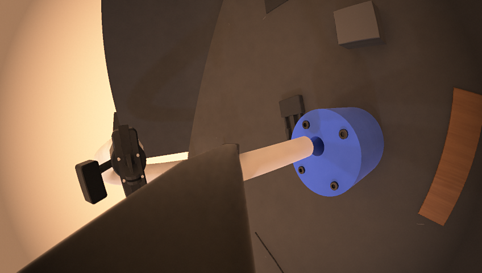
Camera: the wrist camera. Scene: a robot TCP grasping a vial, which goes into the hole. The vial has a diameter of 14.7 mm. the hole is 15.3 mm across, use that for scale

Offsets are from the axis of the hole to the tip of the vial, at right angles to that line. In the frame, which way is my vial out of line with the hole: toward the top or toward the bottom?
top
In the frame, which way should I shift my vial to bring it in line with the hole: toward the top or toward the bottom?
bottom
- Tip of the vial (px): (306, 146)
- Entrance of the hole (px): (316, 146)
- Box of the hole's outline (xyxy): [308, 136, 324, 156]
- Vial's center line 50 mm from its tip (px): (245, 166)
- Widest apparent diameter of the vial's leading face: 19 px
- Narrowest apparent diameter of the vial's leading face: 13 px
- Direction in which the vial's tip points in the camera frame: [0.87, -0.18, 0.45]
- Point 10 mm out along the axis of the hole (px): (307, 148)
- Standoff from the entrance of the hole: 0.0122 m
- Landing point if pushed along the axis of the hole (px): (316, 143)
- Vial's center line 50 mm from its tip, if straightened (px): (245, 161)
